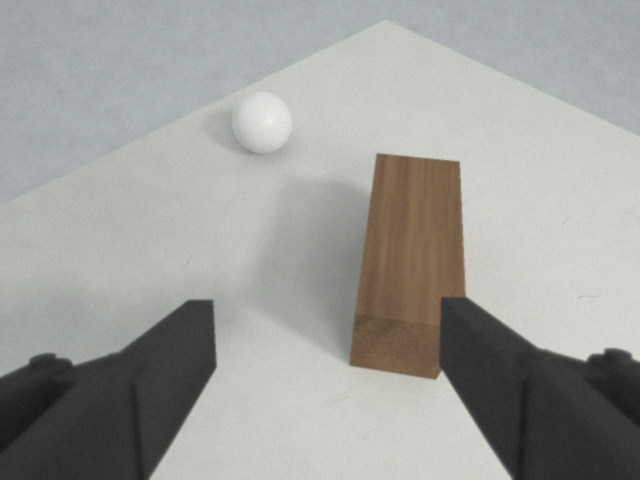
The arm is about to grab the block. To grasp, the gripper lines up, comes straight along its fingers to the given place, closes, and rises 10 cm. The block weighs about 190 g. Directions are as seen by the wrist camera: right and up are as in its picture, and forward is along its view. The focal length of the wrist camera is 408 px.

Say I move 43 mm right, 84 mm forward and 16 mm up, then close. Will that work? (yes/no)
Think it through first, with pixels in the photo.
Open fingertips: [335, 268] and [474, 266]
Their height above the table: 39 mm
Way in: clear.
The fingers overlap it by 46 mm from their tips.
Width at the pads: 54 mm
Once gripped, the pads press on it head-on.
Weight: about 190 g
Center of mass: [405, 262]
The pads can hold that.
Answer: yes

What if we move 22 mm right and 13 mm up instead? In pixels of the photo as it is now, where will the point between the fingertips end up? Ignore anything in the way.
[392, 294]

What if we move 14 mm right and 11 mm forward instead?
[366, 326]

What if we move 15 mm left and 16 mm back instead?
[277, 345]

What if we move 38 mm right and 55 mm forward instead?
[407, 306]
